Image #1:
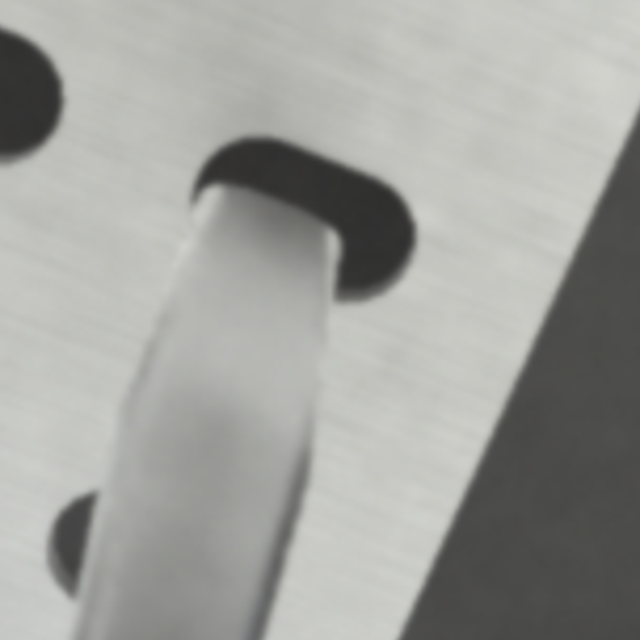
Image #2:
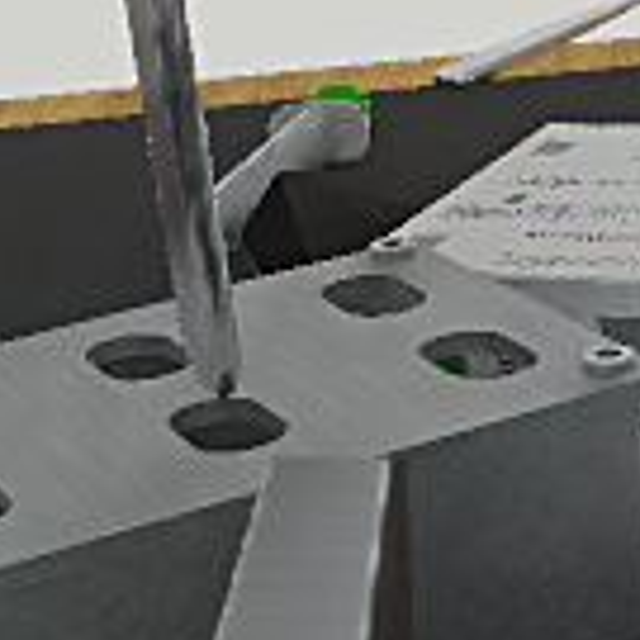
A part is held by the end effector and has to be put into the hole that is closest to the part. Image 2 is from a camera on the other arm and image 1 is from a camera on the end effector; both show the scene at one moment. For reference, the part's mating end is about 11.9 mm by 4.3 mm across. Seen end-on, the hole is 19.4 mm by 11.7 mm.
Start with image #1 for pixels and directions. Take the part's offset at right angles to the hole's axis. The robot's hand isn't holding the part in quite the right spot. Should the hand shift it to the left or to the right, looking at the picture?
It should shift it to the right.
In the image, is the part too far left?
Yes
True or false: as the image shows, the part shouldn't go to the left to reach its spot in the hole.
True
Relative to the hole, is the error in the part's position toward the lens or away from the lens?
Toward the lens
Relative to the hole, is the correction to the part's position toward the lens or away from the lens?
Away from the lens
